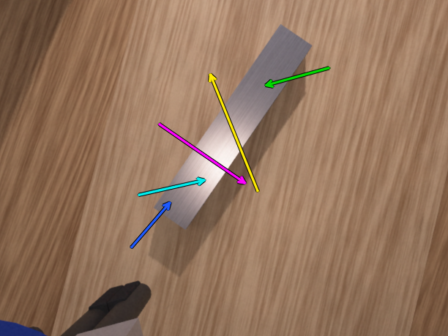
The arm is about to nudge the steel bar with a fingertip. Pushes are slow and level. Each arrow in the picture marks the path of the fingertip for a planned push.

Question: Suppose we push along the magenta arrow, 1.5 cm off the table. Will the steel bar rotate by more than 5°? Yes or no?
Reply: Yes
